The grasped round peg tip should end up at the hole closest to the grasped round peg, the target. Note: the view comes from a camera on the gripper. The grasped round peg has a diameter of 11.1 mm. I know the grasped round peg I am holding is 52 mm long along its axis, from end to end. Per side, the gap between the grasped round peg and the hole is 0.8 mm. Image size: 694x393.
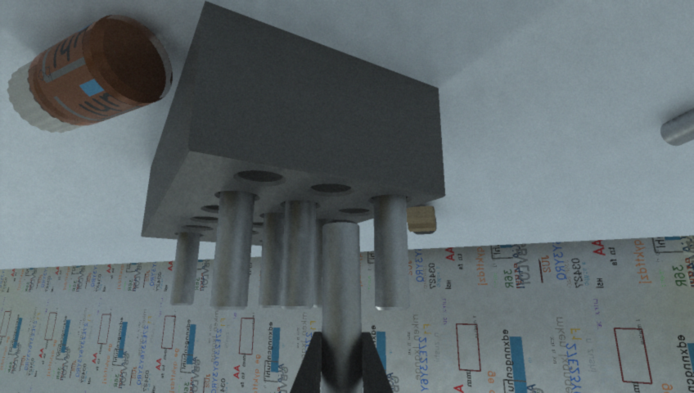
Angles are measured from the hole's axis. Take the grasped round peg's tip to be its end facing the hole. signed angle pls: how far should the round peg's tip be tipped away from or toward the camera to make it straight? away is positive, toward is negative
-2°
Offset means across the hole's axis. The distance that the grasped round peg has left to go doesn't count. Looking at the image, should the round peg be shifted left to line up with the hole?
Yes
